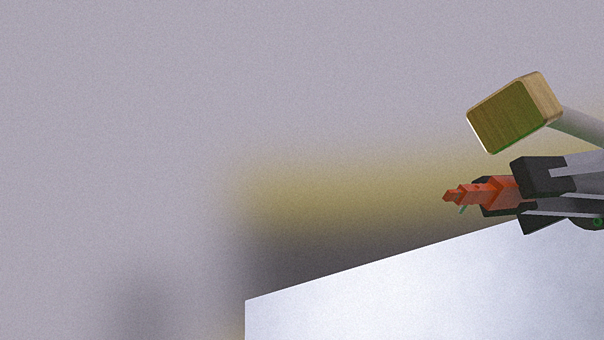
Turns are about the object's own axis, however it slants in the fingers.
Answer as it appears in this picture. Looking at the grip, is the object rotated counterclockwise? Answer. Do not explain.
Yes
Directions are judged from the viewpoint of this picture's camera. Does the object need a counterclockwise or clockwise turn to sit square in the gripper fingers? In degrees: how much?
Clockwise, 29 deg
